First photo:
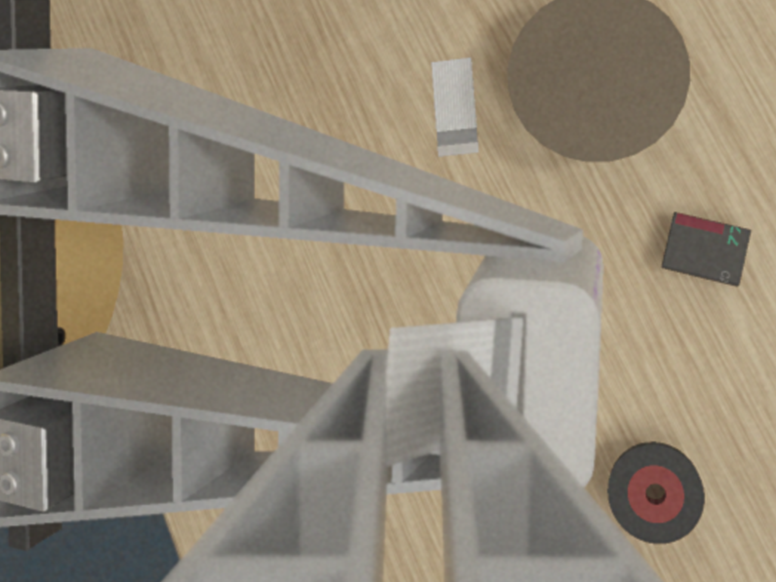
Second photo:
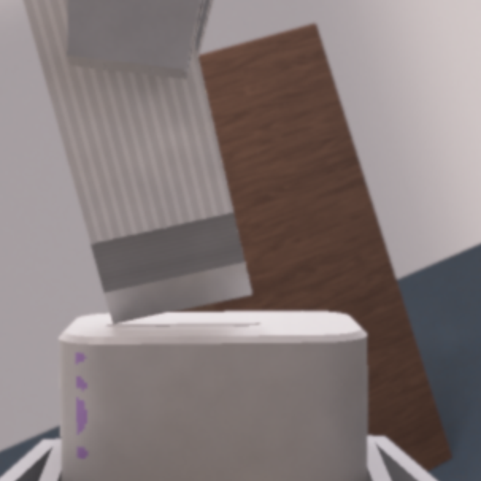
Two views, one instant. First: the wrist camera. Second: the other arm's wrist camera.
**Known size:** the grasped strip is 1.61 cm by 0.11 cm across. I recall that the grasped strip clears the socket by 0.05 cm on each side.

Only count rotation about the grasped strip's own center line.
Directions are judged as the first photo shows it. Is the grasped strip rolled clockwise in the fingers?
Yes
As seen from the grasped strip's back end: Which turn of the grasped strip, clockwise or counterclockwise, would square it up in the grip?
Counterclockwise
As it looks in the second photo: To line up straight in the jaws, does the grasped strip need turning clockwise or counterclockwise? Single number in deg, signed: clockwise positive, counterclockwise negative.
-5
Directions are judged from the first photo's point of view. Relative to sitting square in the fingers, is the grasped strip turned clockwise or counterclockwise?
Clockwise
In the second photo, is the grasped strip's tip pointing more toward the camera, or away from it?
Away
